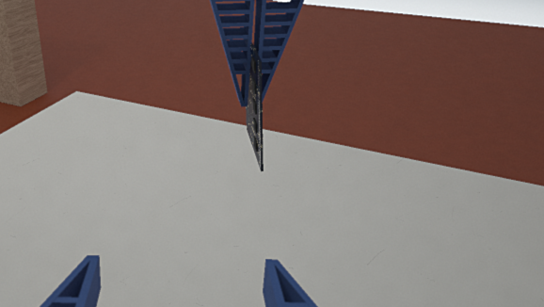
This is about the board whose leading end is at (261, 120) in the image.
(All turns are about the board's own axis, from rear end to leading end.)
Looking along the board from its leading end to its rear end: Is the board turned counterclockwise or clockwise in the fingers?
Counterclockwise
